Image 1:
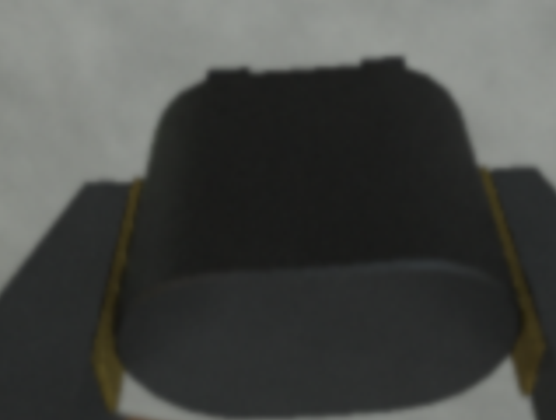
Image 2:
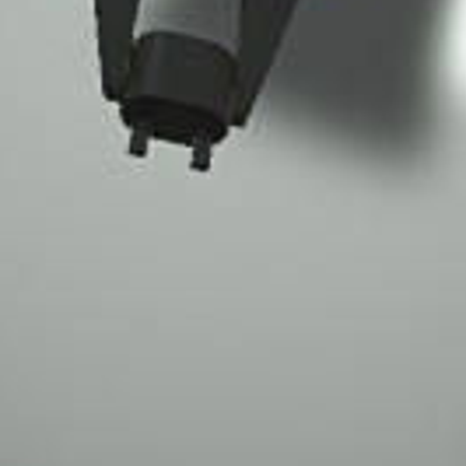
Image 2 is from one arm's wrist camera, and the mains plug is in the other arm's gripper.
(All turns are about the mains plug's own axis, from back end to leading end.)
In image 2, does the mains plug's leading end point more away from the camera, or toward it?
toward
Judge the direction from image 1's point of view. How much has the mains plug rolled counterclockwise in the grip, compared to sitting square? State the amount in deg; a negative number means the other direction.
+3
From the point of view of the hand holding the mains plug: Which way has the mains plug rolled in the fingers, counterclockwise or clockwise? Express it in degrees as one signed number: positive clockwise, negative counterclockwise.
-3
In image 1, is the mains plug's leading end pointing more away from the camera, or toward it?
away
